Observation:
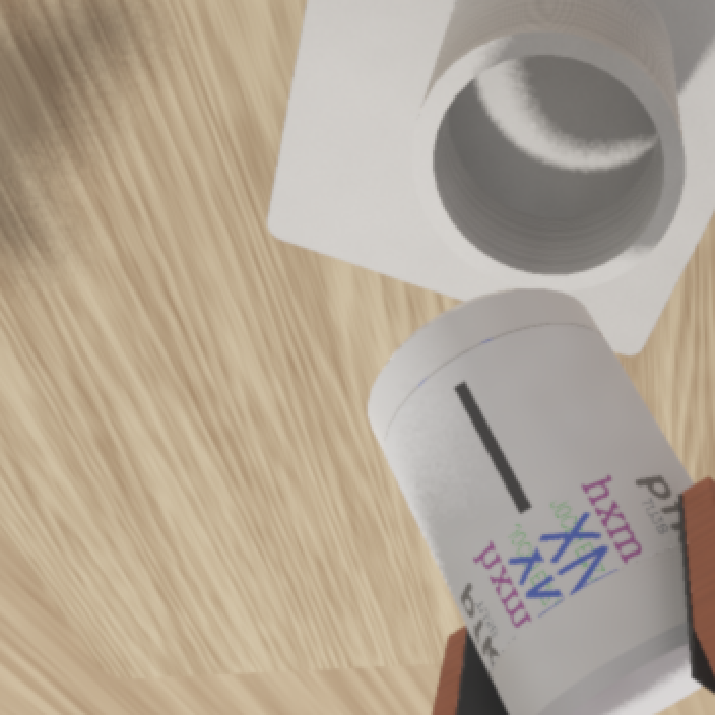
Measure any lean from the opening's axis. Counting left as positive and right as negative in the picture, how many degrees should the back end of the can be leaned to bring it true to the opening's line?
31°

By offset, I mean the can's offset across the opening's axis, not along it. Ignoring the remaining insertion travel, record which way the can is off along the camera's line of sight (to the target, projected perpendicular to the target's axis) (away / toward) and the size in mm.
Away, 14.6 mm

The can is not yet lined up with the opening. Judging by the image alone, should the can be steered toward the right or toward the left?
Toward the right

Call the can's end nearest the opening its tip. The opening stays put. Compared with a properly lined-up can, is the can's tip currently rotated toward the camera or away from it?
The tip is rotated 16° toward the camera.
